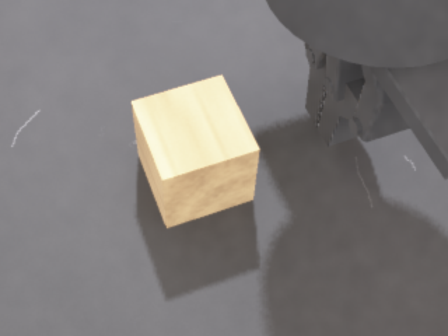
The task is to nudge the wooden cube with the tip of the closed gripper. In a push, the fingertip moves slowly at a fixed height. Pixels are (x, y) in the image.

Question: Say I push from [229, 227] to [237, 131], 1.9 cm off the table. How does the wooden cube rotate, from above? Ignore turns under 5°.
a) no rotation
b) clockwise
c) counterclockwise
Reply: c
